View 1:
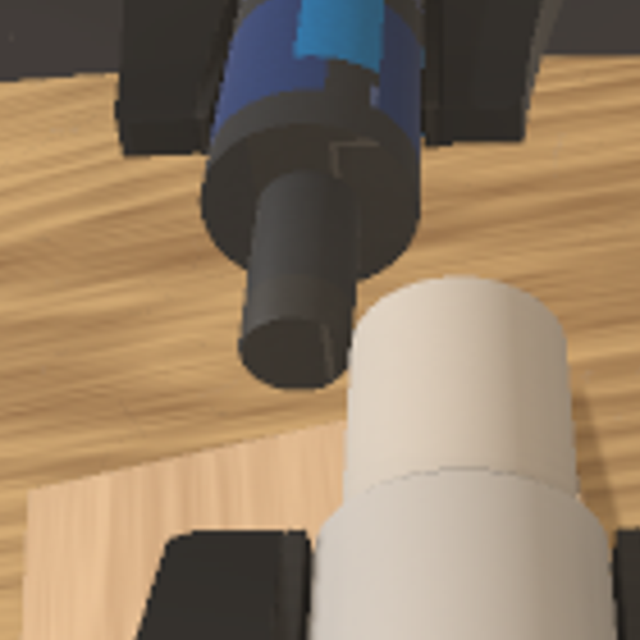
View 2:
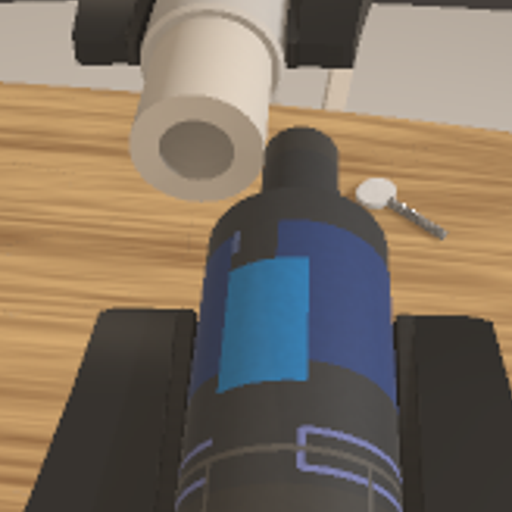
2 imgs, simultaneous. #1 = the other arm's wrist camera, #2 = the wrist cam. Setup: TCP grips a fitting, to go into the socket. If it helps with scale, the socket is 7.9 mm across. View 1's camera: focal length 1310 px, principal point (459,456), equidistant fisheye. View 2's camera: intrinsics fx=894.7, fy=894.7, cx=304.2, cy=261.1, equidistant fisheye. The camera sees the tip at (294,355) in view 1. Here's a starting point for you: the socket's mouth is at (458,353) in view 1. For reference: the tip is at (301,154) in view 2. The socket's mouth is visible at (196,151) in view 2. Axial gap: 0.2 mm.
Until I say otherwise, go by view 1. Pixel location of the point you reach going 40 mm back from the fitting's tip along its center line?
(331,20)
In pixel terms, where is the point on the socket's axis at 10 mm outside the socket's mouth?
(457,248)
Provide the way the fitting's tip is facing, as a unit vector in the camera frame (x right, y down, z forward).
[0.01, 0.79, -0.61]
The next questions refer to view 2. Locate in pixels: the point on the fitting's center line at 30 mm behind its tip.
(293,394)
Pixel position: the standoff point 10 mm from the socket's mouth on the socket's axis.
(184,216)
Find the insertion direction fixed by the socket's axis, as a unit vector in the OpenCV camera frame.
[0.02, -0.71, 0.70]
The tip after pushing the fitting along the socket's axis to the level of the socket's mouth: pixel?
(301,153)
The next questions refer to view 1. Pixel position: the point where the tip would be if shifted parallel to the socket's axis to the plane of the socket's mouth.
(294,357)
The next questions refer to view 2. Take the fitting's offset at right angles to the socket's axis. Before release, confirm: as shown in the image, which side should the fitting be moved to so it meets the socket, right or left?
Left
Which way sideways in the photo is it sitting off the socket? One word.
right
